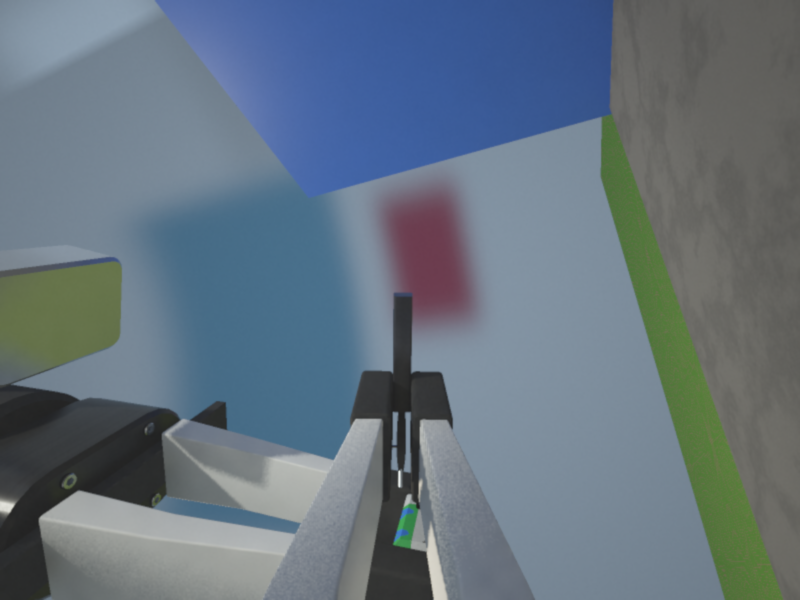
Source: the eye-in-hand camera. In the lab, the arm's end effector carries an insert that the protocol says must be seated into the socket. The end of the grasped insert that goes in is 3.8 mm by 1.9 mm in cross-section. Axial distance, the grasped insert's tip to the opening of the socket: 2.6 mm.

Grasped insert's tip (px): [400, 484]
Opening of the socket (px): [419, 504]
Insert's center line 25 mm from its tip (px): [401, 417]
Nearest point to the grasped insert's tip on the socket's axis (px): [419, 497]
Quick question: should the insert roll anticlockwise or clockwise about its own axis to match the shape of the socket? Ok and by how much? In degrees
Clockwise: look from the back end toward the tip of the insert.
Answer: Unclear from this view: probably between 23° clockwise and 7° anticlockwise. I'd look again from closer, or from another side.
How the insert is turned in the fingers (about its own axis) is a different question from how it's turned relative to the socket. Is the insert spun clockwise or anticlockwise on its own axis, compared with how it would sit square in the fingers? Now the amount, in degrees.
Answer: Unclear from this view: somewhere between 10° clockwise and 20° anticlockwise. A closer look or another angle would help.
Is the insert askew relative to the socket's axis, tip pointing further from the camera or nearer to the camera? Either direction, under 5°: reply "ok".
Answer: ok
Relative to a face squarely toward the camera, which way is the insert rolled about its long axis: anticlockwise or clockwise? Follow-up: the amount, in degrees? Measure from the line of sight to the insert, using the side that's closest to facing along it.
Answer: Hard to tell from this view: somewhere between 20° clockwise and 10° anticlockwise. A closer look or another angle would help.
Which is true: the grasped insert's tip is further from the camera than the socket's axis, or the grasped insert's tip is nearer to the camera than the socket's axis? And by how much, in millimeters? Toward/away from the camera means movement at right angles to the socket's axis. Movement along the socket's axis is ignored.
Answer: 6.6 mm further
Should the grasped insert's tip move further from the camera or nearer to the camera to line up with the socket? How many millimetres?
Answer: 6.6 mm nearer
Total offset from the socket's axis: 9.3 mm
